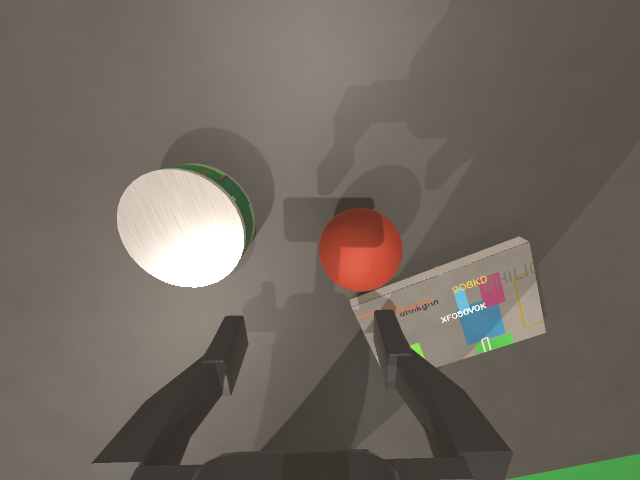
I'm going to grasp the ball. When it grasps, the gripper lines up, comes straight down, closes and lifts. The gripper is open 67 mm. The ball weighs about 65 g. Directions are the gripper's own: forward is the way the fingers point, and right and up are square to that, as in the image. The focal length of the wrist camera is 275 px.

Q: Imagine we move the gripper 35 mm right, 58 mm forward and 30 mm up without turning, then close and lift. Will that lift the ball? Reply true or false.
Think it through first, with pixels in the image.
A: Open fingertips: [311, 236] and [410, 231]
Their height above the table: 35 mm
Way in: clear.
The fingers overlap it by 23 mm from their tips.
Width at the pads: 55 mm
Once gripped, the pads press on it about 15° from head-on.
Weight: about 65 g
Center of mass: [359, 249], 14 mm horizontally from the middle of where it's gripped
The pads can hold that.
Answer: true

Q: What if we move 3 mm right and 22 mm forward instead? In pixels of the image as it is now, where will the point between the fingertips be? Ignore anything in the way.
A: [315, 303]

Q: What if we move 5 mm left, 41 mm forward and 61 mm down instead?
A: [310, 358]

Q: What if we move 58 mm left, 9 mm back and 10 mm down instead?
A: [196, 359]

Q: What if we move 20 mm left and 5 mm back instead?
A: [270, 335]

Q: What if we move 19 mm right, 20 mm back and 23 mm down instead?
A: [348, 392]

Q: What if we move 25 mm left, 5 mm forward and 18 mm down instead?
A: [268, 349]

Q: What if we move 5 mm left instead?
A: [301, 328]
